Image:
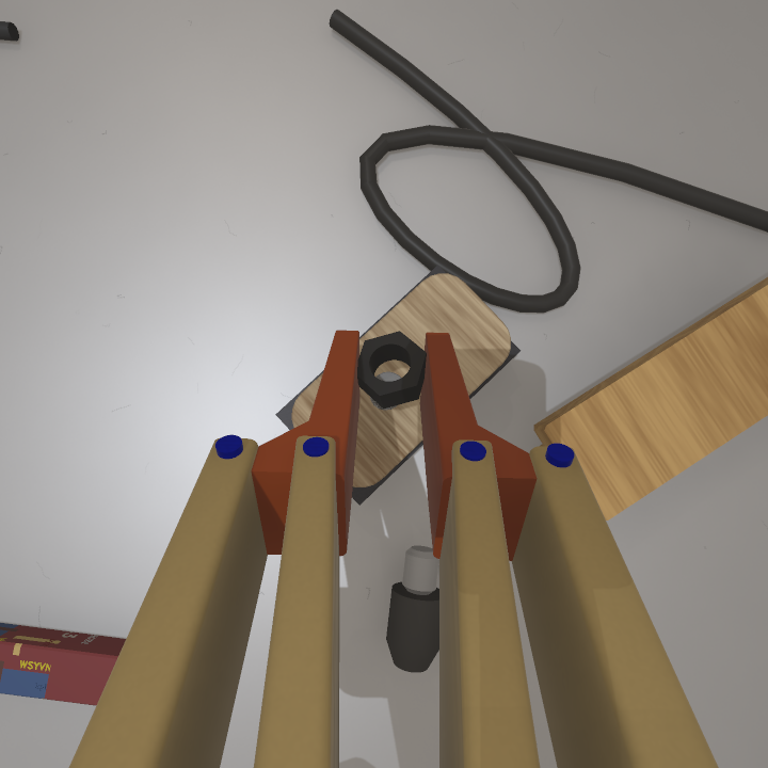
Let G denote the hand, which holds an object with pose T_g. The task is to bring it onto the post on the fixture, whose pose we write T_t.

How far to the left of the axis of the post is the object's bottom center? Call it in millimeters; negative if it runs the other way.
-1.2

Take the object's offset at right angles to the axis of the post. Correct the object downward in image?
Yes

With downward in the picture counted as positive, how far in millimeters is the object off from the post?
-2.9 mm

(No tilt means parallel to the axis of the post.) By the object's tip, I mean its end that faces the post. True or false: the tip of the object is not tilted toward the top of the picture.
True

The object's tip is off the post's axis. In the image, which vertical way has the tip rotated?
Down

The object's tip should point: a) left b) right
a

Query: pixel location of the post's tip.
[388, 389]

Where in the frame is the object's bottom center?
[393, 377]

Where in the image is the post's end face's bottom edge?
[388, 407]

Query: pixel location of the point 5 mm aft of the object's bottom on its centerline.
[391, 368]

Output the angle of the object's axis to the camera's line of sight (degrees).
27 degrees

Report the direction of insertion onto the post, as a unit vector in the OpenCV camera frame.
[-0.03, 0.09, 1.00]

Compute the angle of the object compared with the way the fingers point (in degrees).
61 degrees

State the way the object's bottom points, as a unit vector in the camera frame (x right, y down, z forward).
[0.12, 0.43, 0.89]

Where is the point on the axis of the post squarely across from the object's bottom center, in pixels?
[388, 388]

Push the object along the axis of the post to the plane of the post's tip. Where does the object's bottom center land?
[392, 378]

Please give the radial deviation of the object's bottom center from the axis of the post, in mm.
3.1 mm
